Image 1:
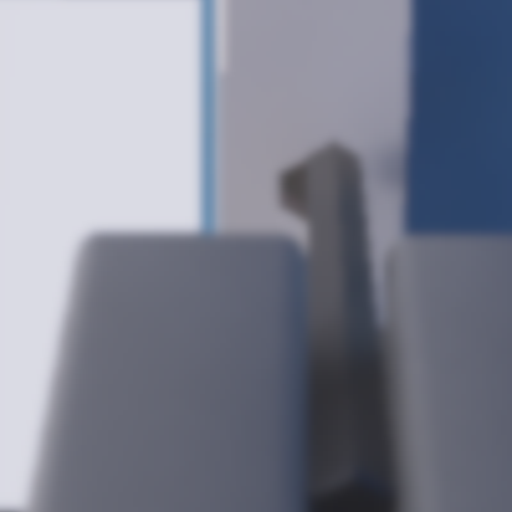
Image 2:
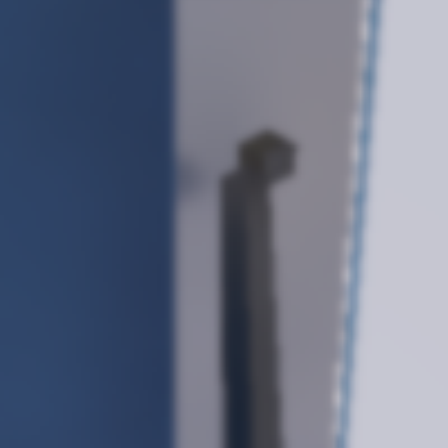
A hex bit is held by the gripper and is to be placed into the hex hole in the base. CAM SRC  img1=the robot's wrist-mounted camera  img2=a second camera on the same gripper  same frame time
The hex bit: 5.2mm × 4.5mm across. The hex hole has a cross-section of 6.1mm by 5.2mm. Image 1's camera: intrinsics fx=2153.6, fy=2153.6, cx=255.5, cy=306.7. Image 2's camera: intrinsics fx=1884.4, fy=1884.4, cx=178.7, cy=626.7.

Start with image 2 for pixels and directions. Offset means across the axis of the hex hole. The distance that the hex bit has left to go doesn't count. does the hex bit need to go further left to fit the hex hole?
no
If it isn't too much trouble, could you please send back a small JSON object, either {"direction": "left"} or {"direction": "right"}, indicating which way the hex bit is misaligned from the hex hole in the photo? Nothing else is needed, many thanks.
{"direction": "left"}
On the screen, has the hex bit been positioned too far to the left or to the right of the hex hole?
It has been positioned too far to the left.
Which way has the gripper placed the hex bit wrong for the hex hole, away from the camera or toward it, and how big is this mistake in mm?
Away from the camera, 2.0 mm.
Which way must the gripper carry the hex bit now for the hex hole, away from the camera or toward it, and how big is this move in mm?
Toward the camera, 2.0 mm.
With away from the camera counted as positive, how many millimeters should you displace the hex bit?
-2.0 mm
